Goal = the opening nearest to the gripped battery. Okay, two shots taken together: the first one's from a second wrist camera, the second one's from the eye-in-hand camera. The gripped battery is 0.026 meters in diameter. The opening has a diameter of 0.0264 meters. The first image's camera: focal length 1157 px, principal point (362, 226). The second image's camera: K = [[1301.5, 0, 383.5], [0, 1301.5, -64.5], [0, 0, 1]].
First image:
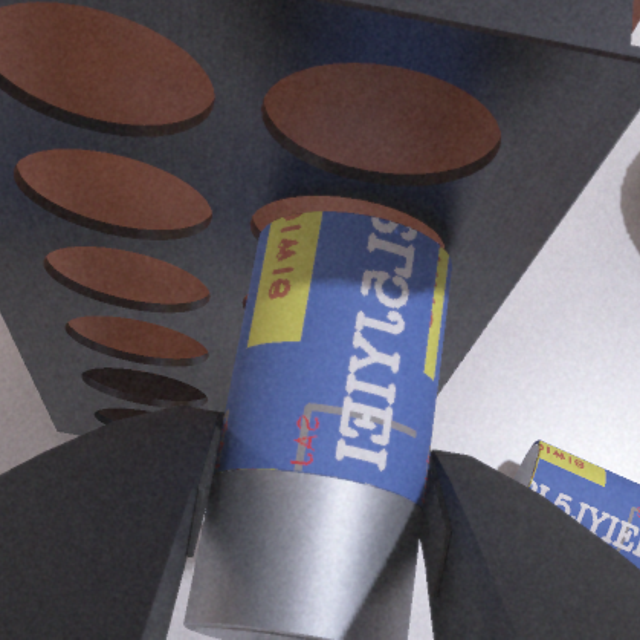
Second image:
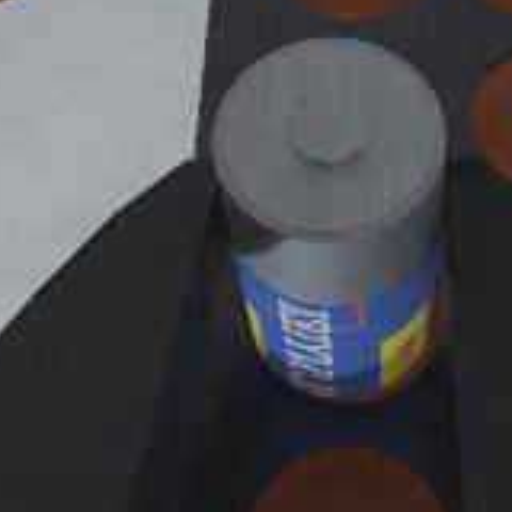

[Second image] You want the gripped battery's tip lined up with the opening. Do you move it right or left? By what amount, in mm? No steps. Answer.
Right, 1.4 mm
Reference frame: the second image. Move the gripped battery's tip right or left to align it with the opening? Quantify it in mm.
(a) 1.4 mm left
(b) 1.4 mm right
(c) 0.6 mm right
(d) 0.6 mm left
b
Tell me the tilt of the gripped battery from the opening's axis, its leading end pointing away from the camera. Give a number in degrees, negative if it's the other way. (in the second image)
0
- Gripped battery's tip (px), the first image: (355, 252)
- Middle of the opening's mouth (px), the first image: (347, 240)
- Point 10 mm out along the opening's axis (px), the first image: (335, 310)
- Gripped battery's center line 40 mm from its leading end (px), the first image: (307, 558)
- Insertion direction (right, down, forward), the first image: [0.14, -0.90, 0.41]
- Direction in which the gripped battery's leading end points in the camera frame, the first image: [0.14, -0.90, 0.41]
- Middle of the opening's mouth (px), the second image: (351, 309)
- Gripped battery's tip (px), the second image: (341, 306)
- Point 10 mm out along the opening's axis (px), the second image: (349, 281)
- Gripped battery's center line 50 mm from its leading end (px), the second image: (329, 133)
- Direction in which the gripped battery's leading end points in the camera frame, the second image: [0.00, 0.61, 0.79]
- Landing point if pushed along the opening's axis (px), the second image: (341, 310)
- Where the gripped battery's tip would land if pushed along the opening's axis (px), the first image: (357, 242)
